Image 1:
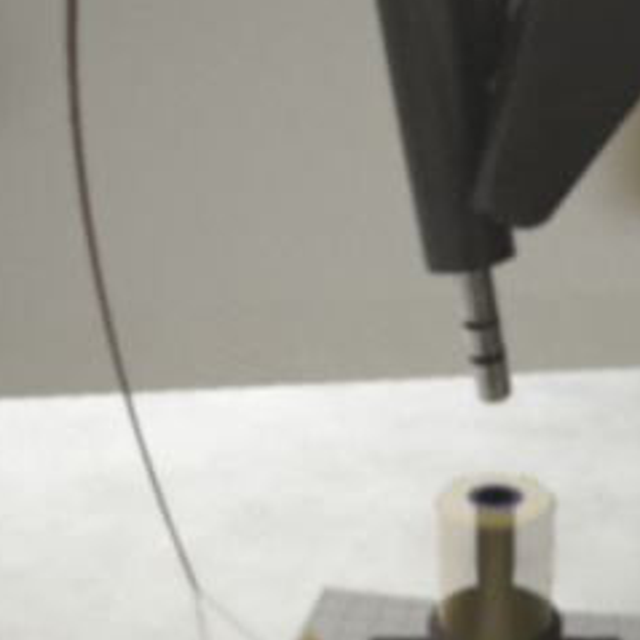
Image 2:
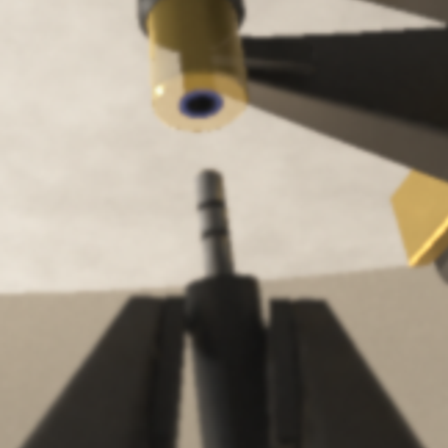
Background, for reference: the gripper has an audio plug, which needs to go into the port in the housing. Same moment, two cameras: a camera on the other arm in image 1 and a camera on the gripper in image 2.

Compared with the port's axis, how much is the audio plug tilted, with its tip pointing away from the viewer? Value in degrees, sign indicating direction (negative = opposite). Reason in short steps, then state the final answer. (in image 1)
If it were straight, the audio plug would be seen about 70° from end-on
It's seen about 66° from end-on
Its back end leans 70 - 66 = 4° toward the viewer, so its tip points away from the viewer
Answer: +4
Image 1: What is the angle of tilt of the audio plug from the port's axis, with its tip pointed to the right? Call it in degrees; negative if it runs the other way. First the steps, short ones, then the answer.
Tip at [495, 398]
30 mm back along its center line: [440, 87]
If it were straight, that would be at [495, 82]
The difference has a component of 55.2 px to the left
At about 11.32 px/mm, that's 55.2 / 11.32 = 4.9 mm
Its back end leans asin(4.9 / 30) = 9° that way, so its tip points to the right
Answer: +9
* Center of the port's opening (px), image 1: [495, 496]
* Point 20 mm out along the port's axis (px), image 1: [495, 305]
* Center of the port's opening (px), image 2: [200, 104]
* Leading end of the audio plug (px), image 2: [208, 172]
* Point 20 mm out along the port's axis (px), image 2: [215, 240]
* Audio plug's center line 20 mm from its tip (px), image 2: [227, 336]
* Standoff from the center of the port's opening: 10.6 mm
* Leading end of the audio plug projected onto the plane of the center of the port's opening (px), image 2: [200, 104]
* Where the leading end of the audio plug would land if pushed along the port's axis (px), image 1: [495, 496]
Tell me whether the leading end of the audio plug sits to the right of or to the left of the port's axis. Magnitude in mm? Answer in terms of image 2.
0.0 mm
